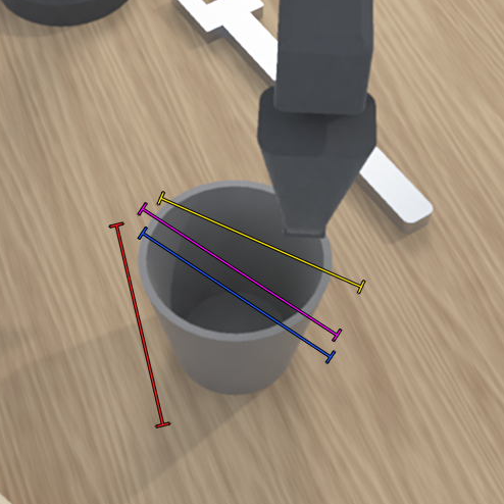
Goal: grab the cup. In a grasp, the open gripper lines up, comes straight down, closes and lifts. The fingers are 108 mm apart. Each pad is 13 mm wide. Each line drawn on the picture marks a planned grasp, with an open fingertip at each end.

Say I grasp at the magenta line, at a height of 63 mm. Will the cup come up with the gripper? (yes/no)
yes
